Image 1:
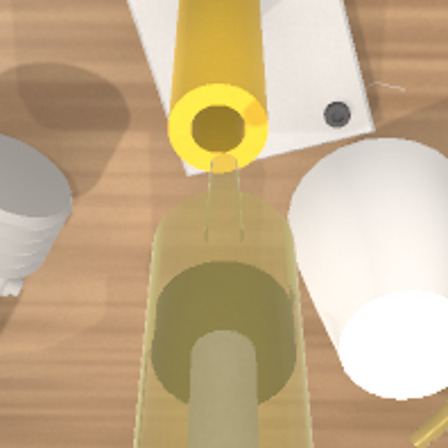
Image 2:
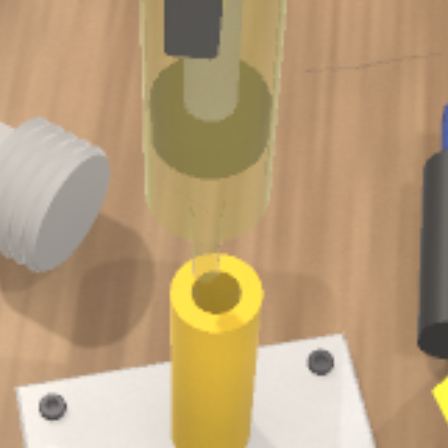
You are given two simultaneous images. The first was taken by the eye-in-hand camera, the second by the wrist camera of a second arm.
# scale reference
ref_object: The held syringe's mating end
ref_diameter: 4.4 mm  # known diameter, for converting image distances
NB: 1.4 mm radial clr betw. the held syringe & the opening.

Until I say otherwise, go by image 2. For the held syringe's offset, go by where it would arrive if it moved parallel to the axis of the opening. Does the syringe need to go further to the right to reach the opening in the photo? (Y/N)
Y
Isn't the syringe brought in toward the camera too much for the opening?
Yes
